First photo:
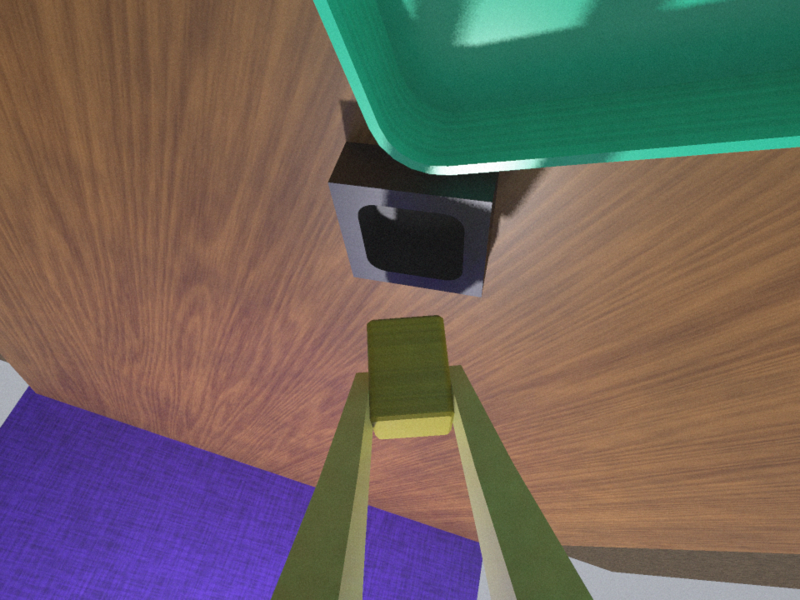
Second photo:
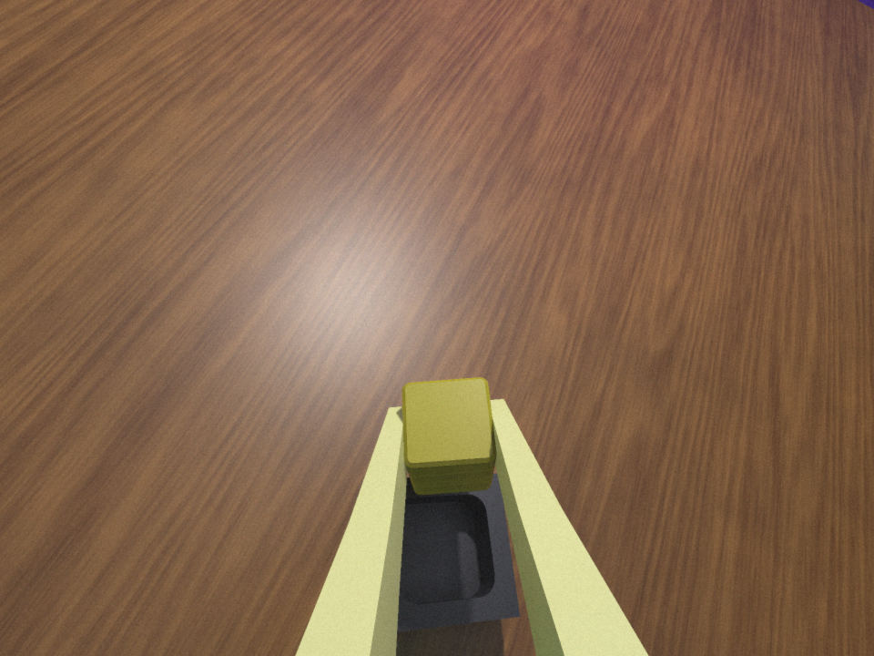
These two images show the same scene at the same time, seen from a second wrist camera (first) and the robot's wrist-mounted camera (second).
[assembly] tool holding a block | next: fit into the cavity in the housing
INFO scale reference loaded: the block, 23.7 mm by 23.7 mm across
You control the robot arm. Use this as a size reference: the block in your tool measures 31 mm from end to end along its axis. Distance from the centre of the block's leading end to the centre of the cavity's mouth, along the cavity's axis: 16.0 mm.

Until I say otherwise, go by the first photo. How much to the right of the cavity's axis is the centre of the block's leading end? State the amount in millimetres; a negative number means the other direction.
5.4

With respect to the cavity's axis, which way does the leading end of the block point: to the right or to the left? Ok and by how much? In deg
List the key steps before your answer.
Leading end at (405, 332)
30 mm back along its center line: (412, 424)
If it were straight, that would be at (382, 420)
The difference has a component of 30.8 px to the right
At about 3.39 px/mm, that's 30.8 / 3.39 = 9.1 mm
Its rear end leans asin(9.1 / 30) = 18° that way, so its leading end points to the left
Answer: Left, 18 degrees

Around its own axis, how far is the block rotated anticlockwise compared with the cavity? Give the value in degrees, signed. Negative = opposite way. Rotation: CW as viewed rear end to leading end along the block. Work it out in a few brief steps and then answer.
Across its leading end, its midline runs from (372, 334) to (439, 329)
Matched to the cavity, that would run from (372, 335) to (439, 329)
So it's rolled about 2° clockwise
Answer: -2

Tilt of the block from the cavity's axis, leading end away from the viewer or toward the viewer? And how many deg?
Toward, 1 degree

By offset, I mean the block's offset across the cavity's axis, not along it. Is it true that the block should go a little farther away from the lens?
No

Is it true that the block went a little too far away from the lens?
Yes
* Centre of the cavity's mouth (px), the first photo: (412, 245)
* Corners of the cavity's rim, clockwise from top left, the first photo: (354, 202), (465, 216), (462, 282), (369, 268)
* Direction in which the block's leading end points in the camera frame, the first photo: [-0.06, -0.88, 0.48]
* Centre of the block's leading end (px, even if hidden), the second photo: (450, 454)
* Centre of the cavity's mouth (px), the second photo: (445, 546)
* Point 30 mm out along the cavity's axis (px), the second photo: (475, 535)
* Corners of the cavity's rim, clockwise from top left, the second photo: (394, 498), (484, 493), (497, 595), (400, 606)
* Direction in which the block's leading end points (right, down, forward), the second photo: [0.04, 0.50, 0.86]
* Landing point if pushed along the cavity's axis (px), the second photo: (437, 466)
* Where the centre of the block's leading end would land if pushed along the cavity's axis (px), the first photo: (416, 292)
